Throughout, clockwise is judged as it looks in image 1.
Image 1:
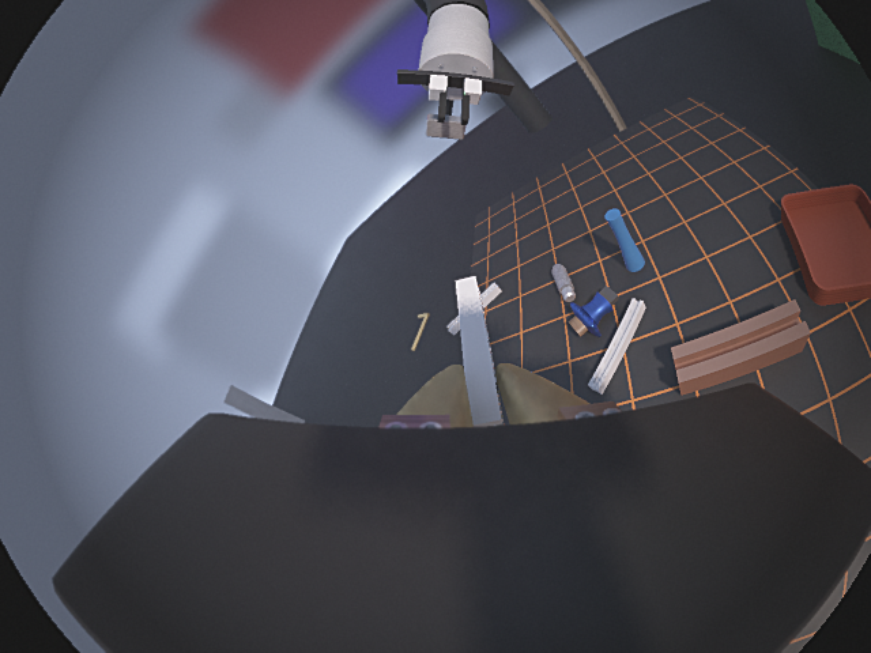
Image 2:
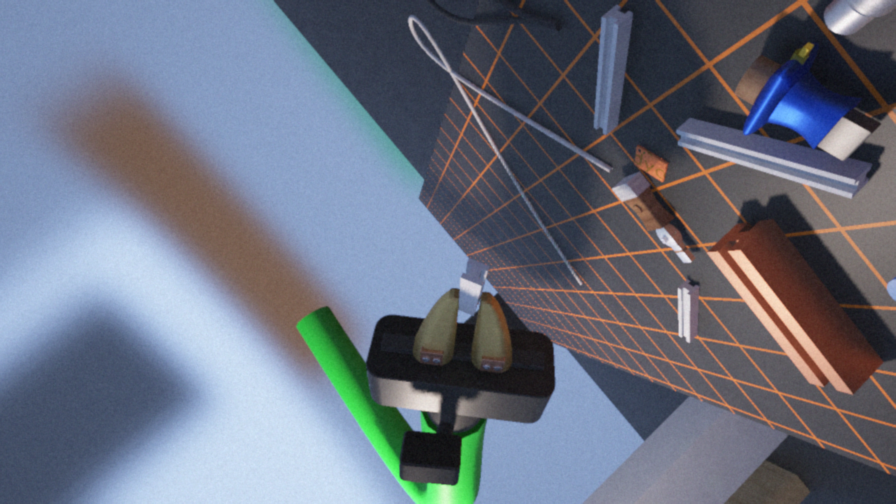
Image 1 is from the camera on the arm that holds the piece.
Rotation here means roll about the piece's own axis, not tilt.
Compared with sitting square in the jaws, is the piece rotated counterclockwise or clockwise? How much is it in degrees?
15.8 degrees counterclockwise
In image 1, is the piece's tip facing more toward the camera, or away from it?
Away
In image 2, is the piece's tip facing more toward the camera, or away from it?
Toward
